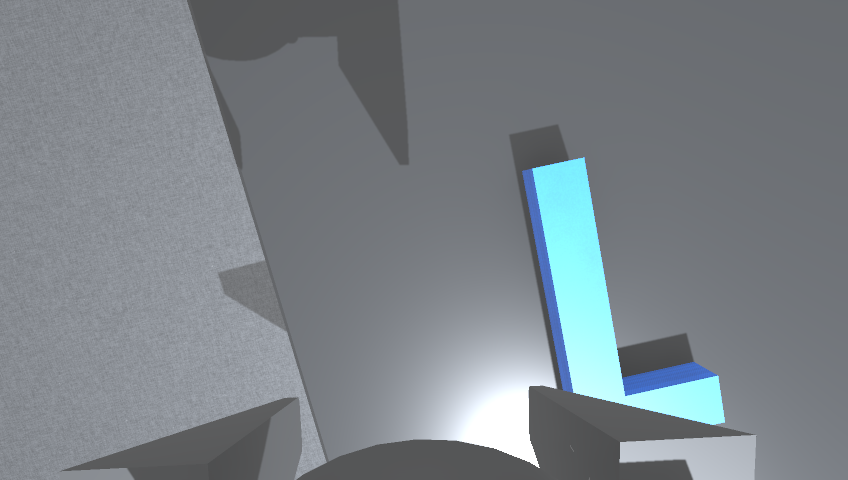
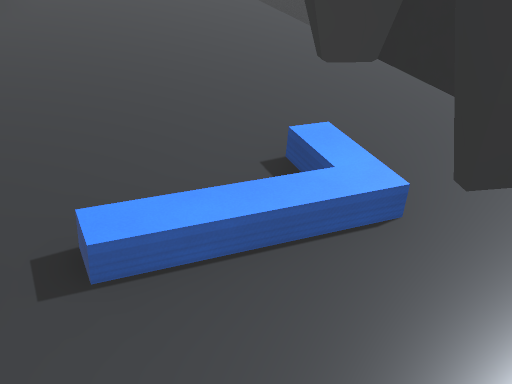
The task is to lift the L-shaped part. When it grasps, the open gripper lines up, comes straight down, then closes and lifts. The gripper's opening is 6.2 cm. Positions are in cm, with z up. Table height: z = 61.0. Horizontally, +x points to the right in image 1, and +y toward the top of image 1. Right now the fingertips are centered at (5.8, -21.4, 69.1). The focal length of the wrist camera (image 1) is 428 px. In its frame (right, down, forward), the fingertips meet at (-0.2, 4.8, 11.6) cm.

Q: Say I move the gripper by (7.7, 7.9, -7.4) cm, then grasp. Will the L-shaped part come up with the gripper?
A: Yes

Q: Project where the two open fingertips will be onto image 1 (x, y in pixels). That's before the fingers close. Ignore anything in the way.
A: (520, 154) and (661, 150)

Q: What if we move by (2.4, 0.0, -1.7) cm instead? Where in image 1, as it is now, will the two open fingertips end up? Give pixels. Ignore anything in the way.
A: (393, 393) and (590, 384)

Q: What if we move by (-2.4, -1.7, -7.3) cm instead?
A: (288, 375) and (429, 368)
